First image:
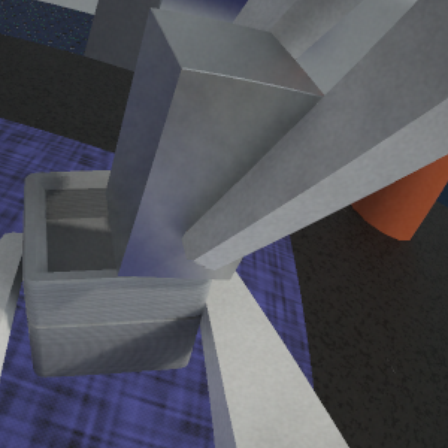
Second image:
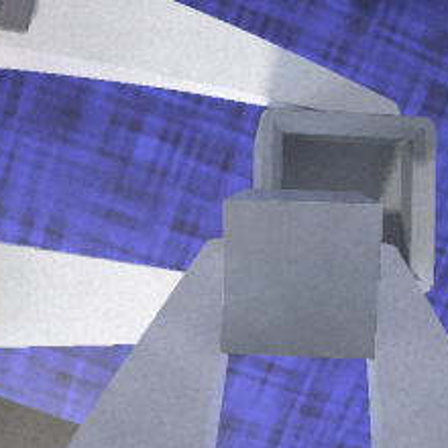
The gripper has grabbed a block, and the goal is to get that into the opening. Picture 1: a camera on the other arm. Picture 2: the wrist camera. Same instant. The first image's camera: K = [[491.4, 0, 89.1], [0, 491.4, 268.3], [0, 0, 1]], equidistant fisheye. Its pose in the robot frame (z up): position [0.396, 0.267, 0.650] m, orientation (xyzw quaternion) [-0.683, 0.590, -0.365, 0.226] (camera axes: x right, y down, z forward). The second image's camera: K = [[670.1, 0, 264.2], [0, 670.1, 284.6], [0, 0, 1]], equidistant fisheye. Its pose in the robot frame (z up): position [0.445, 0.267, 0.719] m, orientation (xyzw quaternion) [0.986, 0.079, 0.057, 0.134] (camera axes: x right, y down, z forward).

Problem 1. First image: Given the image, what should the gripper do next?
Tilt the block's tail end 9° left and 5° farther from the camera, pivoting on its tip. Move the block 10 mm left and 7 mm farther from the camera. Then slide it straight in.
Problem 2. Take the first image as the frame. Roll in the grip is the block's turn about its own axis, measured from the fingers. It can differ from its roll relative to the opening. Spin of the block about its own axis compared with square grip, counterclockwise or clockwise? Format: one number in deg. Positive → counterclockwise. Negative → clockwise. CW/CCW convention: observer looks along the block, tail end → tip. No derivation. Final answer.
0
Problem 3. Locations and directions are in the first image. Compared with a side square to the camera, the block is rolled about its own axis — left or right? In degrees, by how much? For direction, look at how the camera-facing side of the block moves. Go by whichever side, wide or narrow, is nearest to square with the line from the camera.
right, 25°
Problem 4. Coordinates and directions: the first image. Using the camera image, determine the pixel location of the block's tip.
(165, 235)
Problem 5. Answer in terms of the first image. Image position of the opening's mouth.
(111, 216)
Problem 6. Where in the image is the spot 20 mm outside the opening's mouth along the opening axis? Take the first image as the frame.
(116, 123)
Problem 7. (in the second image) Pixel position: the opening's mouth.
(349, 200)
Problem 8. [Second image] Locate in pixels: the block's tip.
(301, 245)
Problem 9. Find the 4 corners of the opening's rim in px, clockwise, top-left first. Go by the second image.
(283, 130), (415, 137), (412, 270), (280, 266)
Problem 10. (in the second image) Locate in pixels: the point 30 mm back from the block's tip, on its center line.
(300, 272)
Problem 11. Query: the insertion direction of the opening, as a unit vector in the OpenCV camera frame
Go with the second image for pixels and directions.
[-0.06, -0.06, 1.00]
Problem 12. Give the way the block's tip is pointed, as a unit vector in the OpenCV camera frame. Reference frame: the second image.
[0.06, -0.18, 0.98]
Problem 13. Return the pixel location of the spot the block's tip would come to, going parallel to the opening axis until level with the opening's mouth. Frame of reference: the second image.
(300, 245)
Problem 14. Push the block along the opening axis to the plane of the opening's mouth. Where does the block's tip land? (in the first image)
(163, 245)
